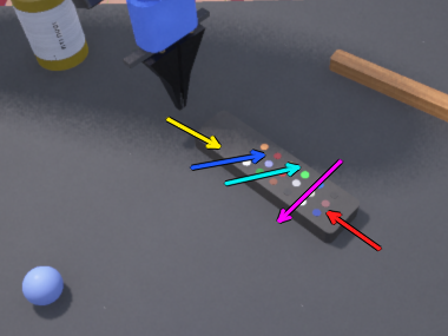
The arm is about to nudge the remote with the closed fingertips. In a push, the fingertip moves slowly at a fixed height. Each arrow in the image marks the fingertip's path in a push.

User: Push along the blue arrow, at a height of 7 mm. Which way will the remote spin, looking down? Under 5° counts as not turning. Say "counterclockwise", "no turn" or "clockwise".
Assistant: clockwise
